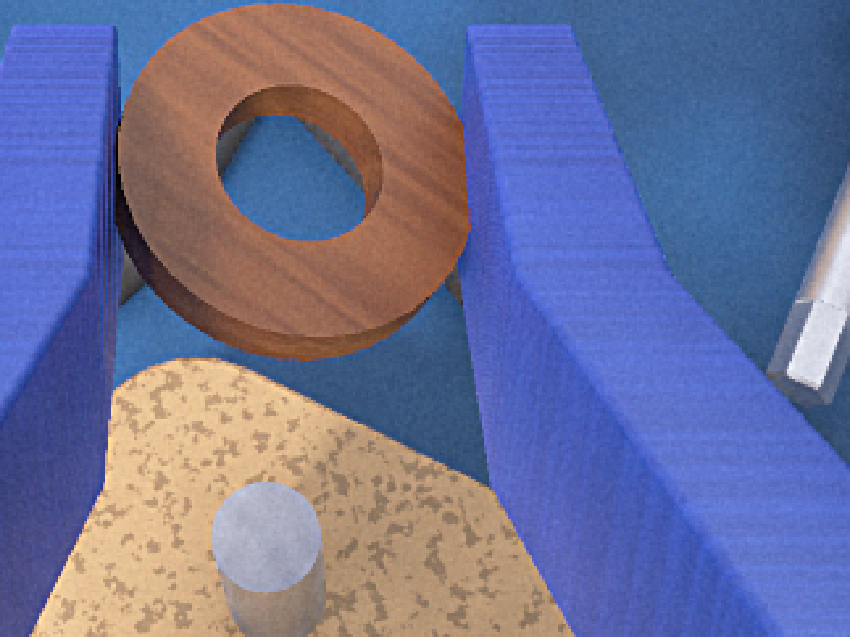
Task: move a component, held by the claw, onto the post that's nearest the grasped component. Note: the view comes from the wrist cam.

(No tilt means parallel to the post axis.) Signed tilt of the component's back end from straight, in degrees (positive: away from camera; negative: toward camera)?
-3°

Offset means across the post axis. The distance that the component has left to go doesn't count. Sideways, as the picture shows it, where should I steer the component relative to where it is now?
Further left

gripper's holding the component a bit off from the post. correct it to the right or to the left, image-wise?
to the left

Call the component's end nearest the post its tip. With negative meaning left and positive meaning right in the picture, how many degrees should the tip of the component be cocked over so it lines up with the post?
16°

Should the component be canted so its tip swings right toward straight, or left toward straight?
Right

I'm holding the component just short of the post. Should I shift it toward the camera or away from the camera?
I should shift it toward the camera.

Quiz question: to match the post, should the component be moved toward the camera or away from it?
Toward it
